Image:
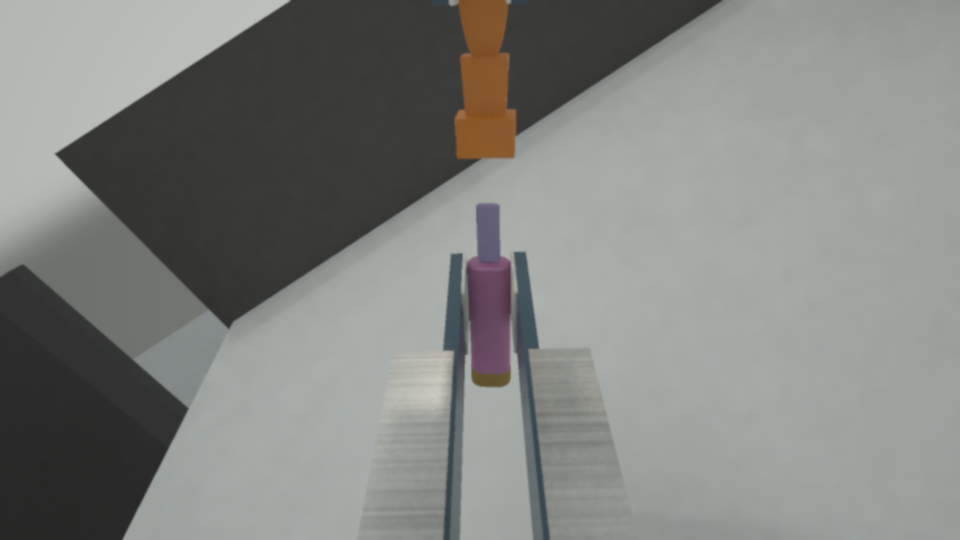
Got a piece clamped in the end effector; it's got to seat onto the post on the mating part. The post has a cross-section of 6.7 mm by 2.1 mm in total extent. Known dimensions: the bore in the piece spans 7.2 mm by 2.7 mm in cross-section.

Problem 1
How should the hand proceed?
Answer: It's lined up and straight, so guide it straight on.

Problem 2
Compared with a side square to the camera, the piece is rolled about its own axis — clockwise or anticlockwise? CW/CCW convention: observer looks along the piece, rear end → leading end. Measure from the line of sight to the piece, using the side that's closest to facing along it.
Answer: clockwise

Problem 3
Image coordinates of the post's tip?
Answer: [487, 203]

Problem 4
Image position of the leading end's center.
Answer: [486, 153]

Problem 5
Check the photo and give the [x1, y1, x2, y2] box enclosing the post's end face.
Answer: [477, 203, 497, 204]

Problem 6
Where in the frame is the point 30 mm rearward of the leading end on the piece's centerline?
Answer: [484, 23]

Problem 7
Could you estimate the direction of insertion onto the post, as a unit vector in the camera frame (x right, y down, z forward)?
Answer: [0.02, 0.86, 0.50]

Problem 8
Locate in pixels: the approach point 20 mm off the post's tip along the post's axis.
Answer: [486, 130]

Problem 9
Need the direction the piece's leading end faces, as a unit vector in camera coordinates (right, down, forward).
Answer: [0.02, 0.86, 0.50]

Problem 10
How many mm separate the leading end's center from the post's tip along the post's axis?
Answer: 14.2 mm

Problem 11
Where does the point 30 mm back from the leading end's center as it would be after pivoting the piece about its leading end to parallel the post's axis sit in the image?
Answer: [484, 23]

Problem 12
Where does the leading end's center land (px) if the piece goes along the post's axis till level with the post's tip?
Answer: [487, 203]
